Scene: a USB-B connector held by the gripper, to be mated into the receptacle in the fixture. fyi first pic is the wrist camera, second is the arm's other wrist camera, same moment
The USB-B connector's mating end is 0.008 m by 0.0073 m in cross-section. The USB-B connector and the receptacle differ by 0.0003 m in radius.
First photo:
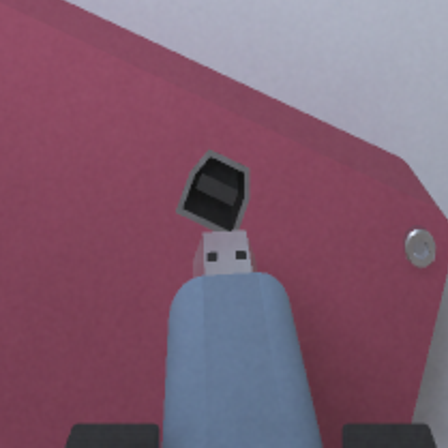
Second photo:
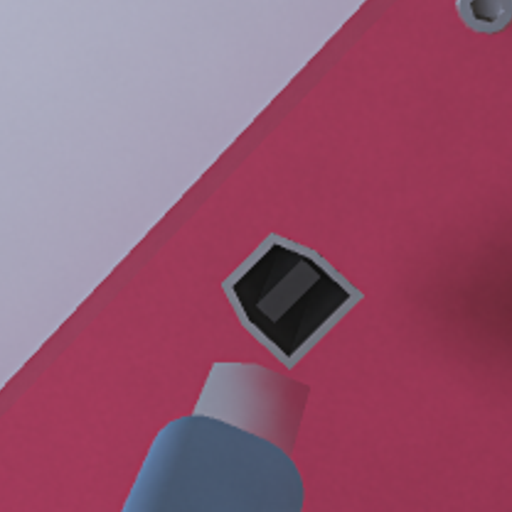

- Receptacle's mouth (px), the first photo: [217, 192]
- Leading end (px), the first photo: [224, 264]
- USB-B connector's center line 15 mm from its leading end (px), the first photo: [231, 350]
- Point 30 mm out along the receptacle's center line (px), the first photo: [222, 320]
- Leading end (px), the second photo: [249, 411]
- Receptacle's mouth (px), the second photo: [286, 295]
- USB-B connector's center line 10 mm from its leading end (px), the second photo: [220, 493]
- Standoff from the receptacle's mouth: 18.4 mm
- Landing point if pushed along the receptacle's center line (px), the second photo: [294, 292]
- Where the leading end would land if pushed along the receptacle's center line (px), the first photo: [220, 196]
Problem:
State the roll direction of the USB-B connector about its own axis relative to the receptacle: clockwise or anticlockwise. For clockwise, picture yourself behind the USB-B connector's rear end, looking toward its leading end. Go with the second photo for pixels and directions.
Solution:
Anticlockwise
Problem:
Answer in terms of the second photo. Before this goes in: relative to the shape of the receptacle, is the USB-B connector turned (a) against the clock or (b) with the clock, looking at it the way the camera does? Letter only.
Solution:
a
